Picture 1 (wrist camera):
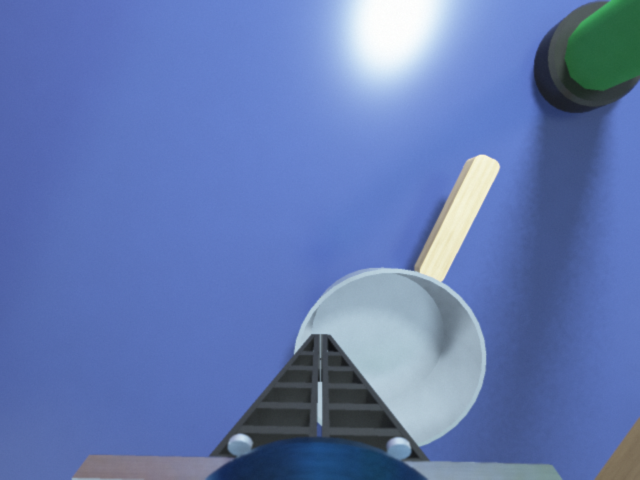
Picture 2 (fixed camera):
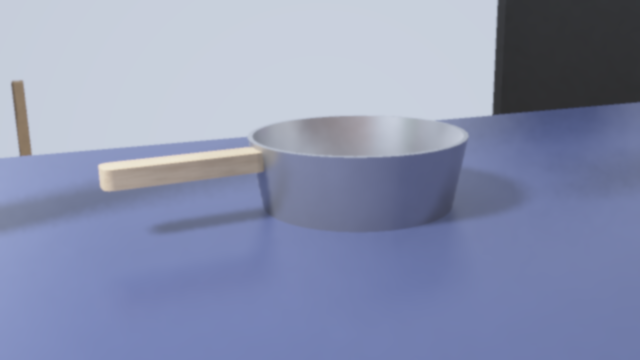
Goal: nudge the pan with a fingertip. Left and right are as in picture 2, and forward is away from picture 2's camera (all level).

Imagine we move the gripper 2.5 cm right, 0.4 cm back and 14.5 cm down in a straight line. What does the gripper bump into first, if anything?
The pan
